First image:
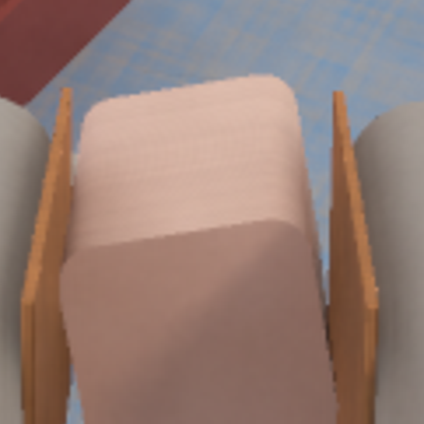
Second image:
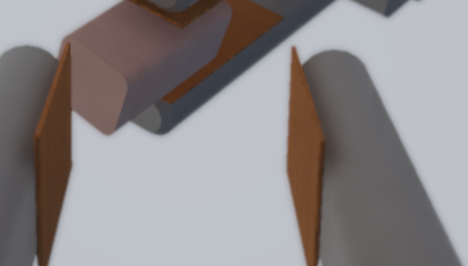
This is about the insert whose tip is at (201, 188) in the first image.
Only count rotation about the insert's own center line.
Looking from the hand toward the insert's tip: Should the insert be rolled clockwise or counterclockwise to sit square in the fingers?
Clockwise
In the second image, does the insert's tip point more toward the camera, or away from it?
Toward
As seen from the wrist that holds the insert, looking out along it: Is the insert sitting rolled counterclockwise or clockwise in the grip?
Counterclockwise
